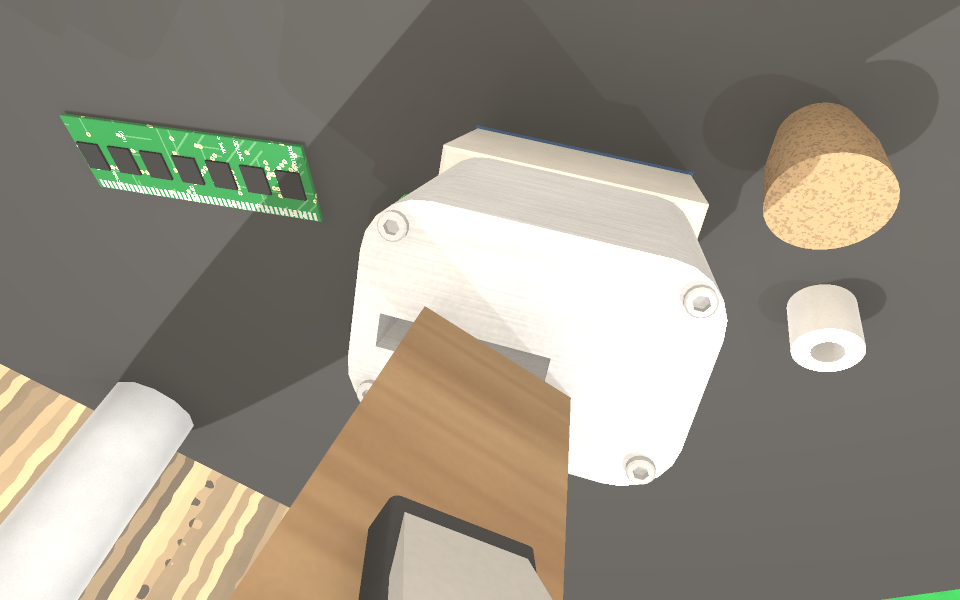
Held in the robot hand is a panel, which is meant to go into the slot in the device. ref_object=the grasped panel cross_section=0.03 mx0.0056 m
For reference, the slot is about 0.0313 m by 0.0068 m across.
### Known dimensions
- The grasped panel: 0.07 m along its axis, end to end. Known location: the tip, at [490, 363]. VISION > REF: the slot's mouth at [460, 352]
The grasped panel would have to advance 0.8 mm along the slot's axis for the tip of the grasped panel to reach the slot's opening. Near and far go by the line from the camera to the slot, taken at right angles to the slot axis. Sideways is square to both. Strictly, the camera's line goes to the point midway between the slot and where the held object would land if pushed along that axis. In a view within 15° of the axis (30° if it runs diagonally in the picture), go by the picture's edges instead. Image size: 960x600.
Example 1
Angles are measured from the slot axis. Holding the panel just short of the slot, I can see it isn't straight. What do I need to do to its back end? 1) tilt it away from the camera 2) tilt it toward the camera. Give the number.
1
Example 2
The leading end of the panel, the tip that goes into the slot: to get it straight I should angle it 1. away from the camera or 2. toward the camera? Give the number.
2
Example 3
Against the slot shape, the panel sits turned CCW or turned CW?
CW
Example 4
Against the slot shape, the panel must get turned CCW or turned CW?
CCW
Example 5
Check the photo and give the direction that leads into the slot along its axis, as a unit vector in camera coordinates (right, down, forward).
[0.21, -0.35, 0.91]
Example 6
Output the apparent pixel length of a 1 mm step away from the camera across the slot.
4.9
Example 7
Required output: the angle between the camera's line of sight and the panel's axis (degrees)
28°
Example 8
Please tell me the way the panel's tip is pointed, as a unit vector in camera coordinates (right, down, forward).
[0.16, -0.35, 0.92]
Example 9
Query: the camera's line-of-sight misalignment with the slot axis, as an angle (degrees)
29°
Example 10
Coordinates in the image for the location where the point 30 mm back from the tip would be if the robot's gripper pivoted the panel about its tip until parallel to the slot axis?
[446, 466]
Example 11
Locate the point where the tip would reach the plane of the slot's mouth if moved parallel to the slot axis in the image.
[491, 361]
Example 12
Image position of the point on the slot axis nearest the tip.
[459, 354]
